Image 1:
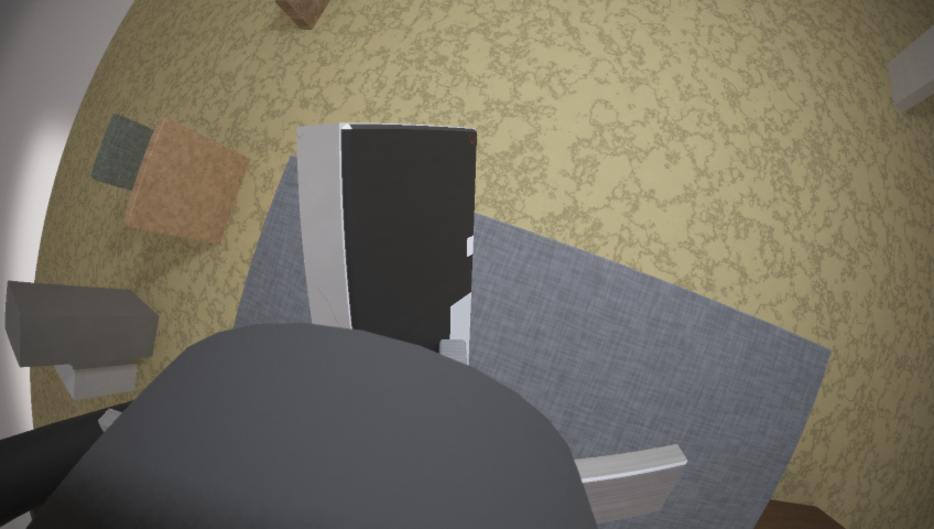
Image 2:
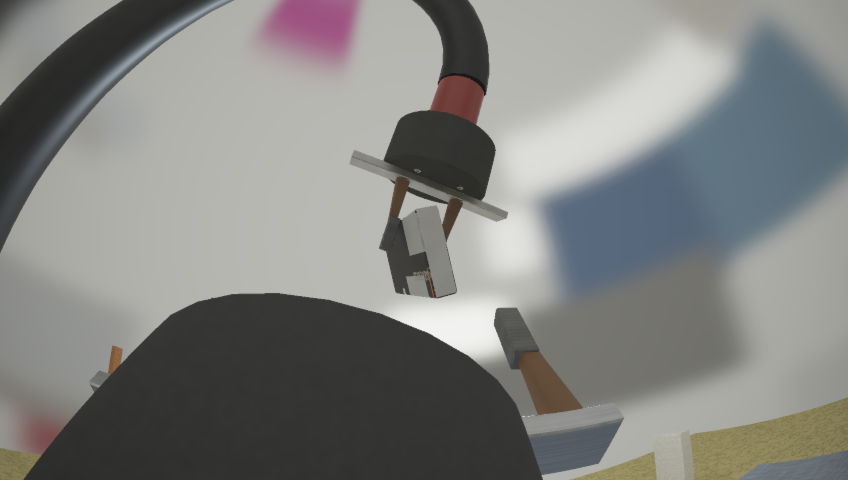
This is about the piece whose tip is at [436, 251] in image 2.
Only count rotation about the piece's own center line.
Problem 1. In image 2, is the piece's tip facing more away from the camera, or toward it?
Toward

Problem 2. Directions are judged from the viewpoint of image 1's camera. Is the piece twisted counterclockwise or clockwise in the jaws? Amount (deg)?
30.9 degrees clockwise

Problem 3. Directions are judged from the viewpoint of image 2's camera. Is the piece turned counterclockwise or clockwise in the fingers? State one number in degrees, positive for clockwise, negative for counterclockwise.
-30.9
